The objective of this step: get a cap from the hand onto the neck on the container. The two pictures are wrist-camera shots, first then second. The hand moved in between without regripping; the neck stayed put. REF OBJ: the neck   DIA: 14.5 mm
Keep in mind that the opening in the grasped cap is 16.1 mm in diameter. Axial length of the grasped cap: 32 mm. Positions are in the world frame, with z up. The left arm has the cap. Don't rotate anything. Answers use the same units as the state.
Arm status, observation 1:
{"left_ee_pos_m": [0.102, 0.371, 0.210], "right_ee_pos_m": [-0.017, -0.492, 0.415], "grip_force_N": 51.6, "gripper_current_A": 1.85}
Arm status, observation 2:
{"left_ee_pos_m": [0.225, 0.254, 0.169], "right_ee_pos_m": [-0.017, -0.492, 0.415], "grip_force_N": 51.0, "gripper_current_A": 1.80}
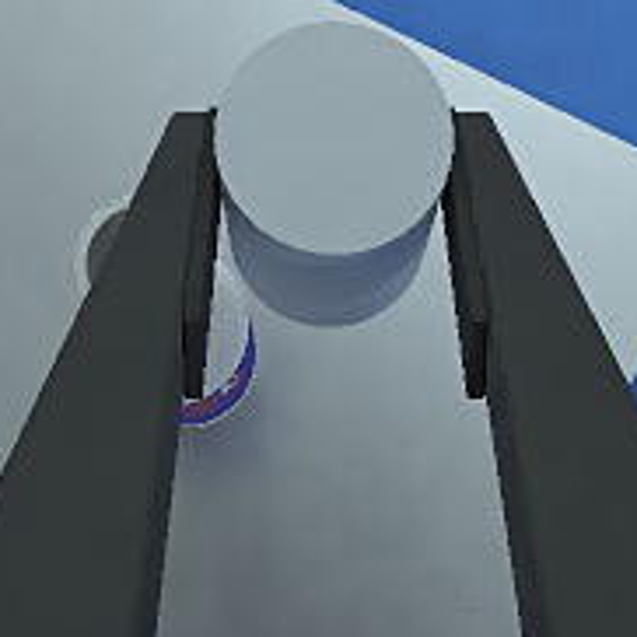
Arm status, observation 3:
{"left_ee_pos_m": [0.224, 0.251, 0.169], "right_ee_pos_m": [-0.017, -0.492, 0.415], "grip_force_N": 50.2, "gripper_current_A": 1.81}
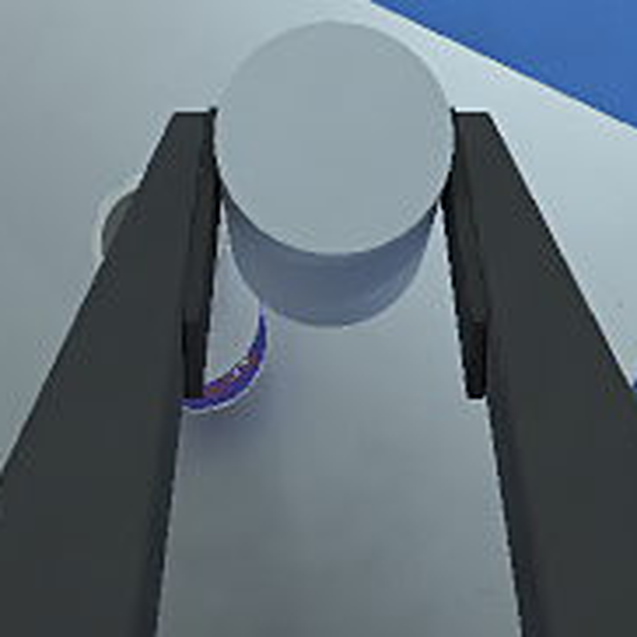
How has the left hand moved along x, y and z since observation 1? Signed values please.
[0.122, -0.120, -0.041]
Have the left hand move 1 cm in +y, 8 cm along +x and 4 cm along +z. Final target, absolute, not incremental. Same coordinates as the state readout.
[0.304, 0.261, 0.209]
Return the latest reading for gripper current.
1.81 A
